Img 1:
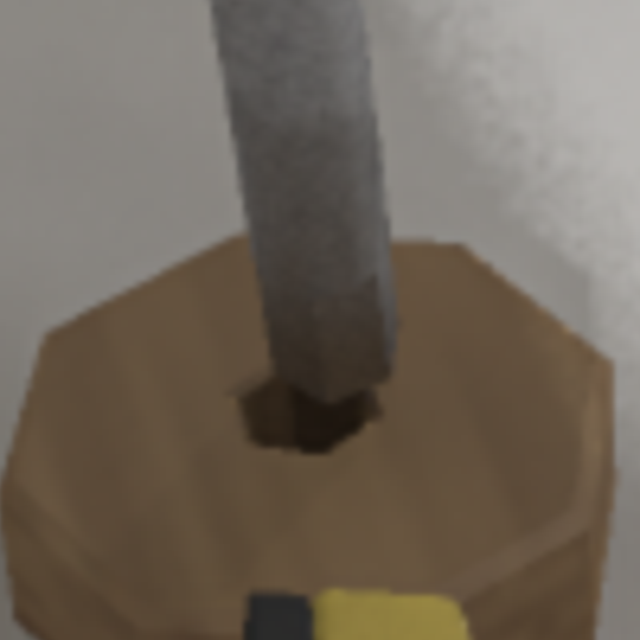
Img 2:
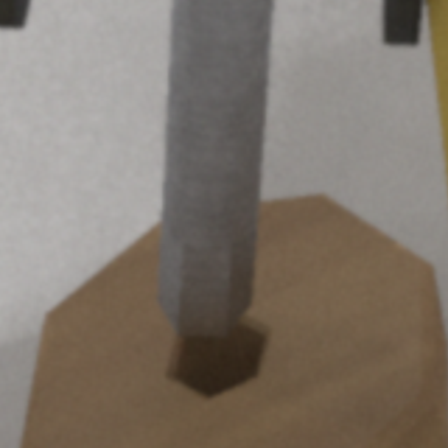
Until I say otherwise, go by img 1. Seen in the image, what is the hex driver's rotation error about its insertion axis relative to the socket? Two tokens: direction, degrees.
clockwise 22

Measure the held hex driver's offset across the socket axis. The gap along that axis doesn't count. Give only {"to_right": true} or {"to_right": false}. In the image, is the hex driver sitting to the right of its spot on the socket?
{"to_right": true}

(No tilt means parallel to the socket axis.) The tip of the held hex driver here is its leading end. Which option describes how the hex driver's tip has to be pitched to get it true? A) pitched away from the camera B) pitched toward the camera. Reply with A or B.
B

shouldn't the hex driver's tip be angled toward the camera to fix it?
yes

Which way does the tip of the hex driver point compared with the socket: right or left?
Right
